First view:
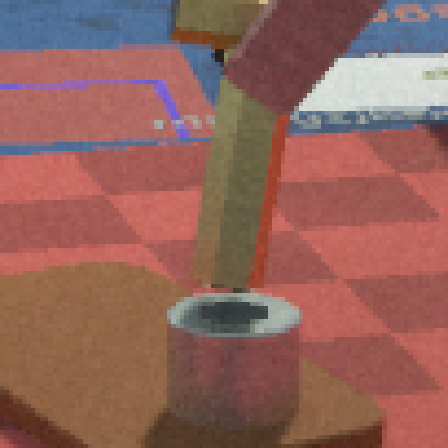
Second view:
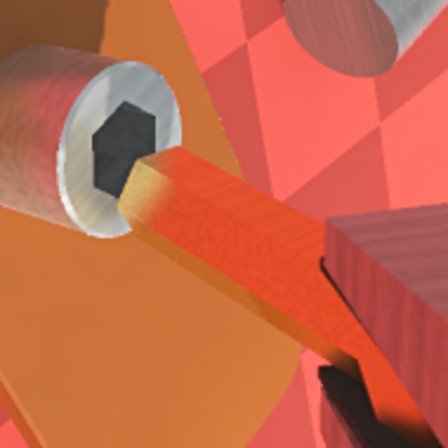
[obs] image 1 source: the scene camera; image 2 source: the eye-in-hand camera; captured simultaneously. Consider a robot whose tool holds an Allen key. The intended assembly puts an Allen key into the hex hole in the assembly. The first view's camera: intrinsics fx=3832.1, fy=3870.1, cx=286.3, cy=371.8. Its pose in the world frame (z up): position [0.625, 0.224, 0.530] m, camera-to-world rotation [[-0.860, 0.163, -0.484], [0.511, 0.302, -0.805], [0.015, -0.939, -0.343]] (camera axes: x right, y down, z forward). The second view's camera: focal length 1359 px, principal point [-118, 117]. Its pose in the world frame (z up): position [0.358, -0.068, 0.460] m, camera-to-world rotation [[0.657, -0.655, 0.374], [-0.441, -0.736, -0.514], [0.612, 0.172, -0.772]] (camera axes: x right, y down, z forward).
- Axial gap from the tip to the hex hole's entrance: 2.1 mm
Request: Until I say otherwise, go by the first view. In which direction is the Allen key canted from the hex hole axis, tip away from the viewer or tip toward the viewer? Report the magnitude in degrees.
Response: Toward, 9 deg
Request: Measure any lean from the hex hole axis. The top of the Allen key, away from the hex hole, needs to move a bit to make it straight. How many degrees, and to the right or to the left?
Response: 9° to the left
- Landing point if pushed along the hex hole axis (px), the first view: [224, 303]
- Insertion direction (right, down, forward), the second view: [-0.61, -0.17, 0.77]
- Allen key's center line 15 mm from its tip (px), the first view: [245, 159]
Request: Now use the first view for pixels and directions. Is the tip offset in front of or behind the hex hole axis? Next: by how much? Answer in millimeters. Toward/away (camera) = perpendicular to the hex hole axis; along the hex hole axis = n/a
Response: Behind, 3.2 mm
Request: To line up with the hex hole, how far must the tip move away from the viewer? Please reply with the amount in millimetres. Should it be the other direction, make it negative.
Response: -3.2
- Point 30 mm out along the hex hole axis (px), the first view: [237, 60]
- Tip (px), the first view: [224, 285]
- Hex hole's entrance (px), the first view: [234, 312]
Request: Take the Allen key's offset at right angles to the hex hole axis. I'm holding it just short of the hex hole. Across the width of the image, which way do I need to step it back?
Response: To the right.
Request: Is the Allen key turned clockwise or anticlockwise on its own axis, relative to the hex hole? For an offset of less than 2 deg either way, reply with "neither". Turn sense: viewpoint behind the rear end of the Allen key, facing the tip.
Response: Clockwise
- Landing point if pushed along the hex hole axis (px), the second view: [134, 183]
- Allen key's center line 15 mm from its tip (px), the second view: [278, 263]
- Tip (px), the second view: [152, 189]
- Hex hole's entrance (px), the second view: [124, 151]
